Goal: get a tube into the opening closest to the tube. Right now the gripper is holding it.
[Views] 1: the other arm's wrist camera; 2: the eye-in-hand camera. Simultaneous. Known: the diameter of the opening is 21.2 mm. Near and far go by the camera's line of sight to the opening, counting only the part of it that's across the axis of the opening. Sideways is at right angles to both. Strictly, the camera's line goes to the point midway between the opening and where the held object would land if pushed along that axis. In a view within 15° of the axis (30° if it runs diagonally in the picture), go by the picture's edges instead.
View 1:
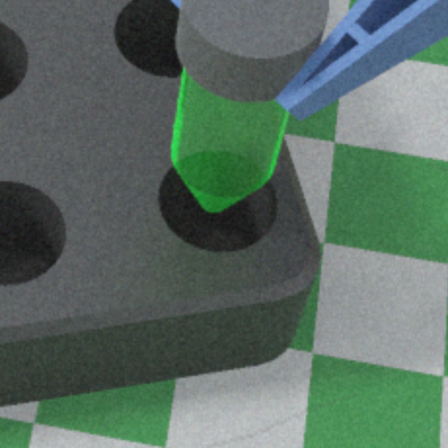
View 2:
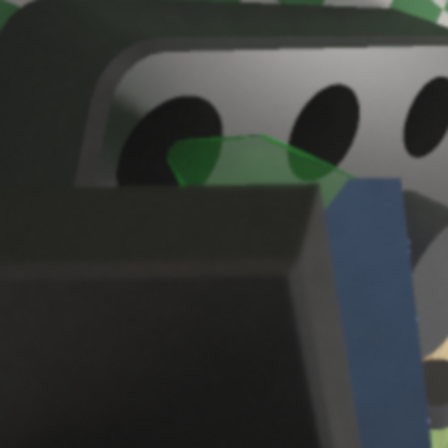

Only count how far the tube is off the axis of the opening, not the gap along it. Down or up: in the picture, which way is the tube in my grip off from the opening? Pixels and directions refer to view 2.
up

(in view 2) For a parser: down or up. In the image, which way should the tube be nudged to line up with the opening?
down

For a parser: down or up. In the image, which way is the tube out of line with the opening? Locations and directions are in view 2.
up

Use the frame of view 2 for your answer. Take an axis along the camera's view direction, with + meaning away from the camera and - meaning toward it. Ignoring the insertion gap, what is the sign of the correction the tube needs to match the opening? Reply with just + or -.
-
